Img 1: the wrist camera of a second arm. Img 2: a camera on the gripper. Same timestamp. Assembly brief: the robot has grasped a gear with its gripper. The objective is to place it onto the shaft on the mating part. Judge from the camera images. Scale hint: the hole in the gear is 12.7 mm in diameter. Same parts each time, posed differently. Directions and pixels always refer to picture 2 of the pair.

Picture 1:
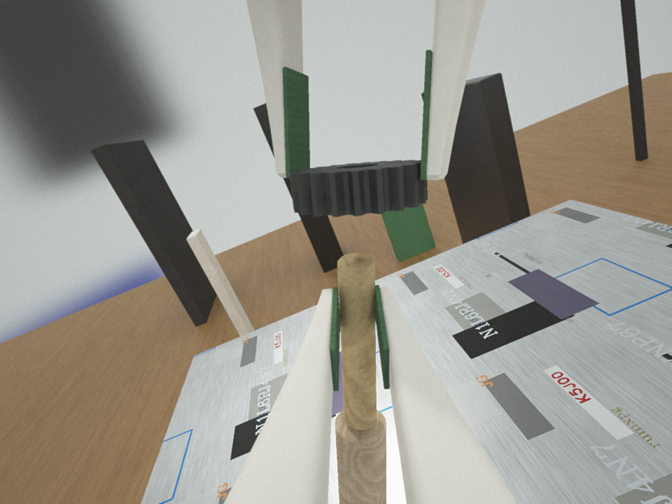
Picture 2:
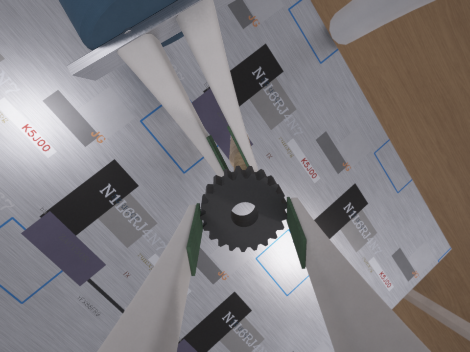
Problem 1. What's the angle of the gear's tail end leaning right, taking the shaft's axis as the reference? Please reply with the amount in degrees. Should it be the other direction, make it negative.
3
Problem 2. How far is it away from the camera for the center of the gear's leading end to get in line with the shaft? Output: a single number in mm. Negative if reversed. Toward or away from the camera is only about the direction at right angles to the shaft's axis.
-0.5
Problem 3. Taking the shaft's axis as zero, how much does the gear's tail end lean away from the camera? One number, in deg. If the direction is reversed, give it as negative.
1
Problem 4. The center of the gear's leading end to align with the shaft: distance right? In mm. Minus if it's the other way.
1.5
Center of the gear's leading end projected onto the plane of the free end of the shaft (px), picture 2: (241, 190)
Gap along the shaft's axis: 17.2 mm

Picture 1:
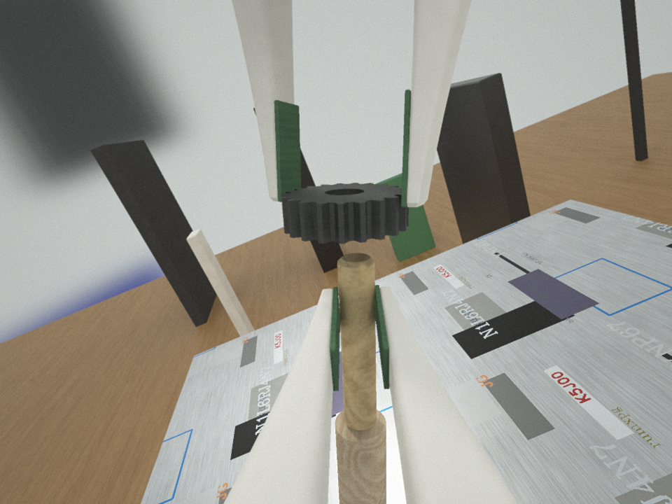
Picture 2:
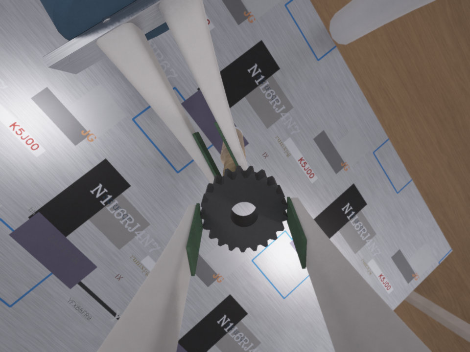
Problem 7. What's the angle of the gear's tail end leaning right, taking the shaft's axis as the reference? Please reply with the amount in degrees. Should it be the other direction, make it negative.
0
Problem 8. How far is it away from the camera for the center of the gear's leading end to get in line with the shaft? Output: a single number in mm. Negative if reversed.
-4.5
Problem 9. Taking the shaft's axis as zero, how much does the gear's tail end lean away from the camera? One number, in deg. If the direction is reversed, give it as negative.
0
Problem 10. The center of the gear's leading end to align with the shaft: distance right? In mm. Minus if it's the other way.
-5.4
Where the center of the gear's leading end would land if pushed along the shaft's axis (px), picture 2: (242, 197)
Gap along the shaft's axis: 8.8 mm

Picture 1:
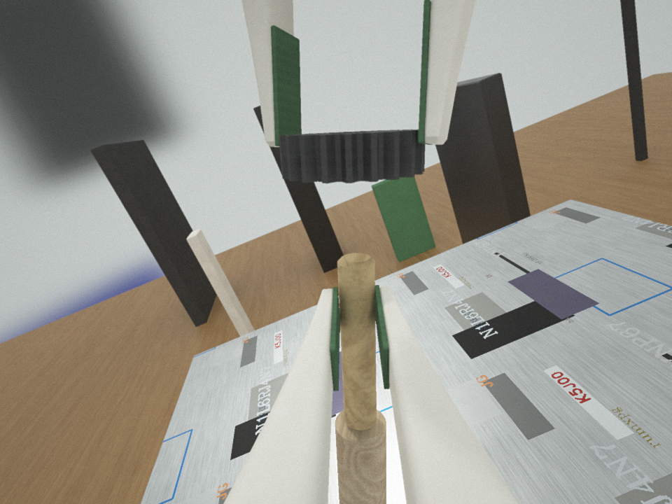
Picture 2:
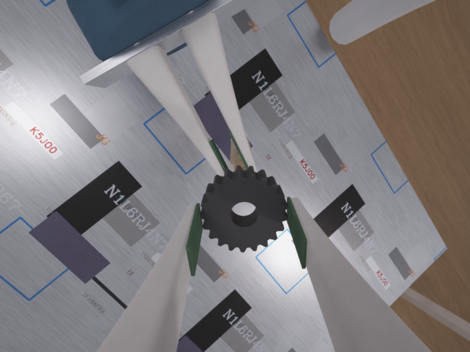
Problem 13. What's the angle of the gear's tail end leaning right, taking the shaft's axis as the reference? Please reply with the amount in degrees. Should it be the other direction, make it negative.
0
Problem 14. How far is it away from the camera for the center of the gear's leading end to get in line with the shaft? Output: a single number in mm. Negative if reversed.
3.9
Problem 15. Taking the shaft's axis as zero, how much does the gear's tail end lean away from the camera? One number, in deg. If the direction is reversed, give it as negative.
0
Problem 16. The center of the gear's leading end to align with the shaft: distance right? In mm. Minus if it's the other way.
1.2
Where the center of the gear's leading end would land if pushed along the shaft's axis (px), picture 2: (242, 184)
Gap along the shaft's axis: 26.9 mm

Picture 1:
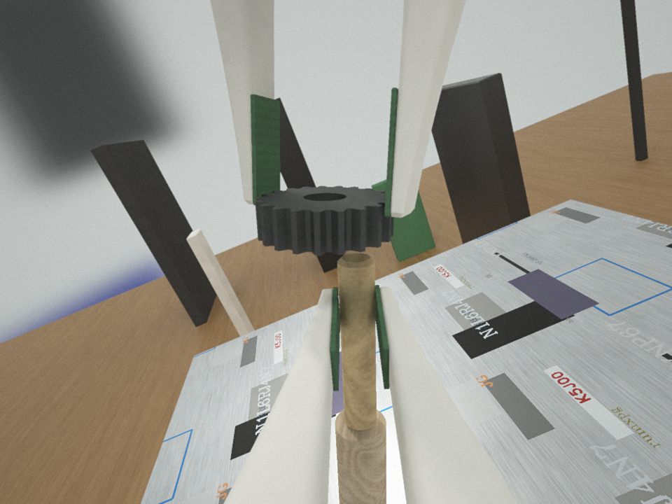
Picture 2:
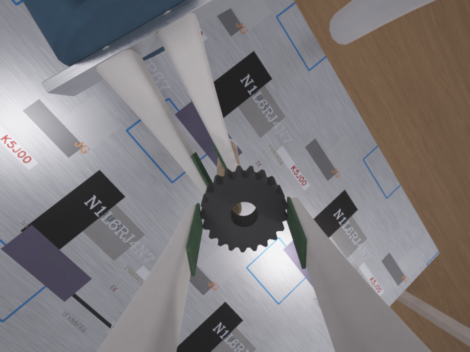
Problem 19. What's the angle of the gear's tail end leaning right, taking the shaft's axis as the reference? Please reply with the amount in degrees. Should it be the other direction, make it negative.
-2
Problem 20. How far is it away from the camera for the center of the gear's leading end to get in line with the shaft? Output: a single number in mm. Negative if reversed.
7.1
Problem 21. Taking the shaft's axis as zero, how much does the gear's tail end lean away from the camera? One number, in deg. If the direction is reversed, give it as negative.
0
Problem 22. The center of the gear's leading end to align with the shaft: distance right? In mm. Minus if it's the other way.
-6.8
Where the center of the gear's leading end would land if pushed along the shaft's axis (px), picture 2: (242, 196)
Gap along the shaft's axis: 9.2 mm

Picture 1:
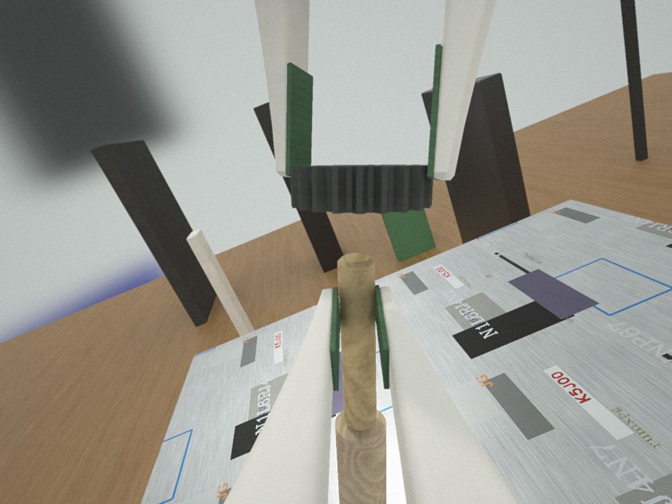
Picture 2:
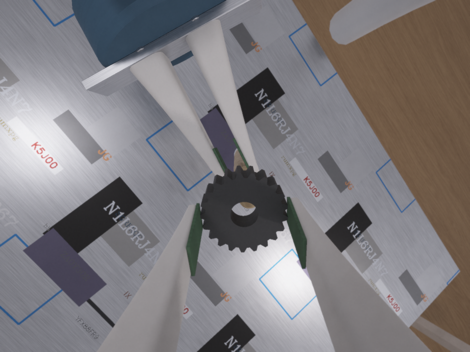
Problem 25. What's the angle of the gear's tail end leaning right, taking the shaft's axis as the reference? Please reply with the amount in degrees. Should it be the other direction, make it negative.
0
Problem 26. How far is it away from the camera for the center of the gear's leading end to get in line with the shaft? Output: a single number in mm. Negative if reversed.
4.1
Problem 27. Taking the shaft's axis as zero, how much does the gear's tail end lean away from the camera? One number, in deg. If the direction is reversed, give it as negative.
5
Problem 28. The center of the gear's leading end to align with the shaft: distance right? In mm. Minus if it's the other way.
3.4
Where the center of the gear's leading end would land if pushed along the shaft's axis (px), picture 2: (242, 193)
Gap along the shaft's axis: 17.8 mm
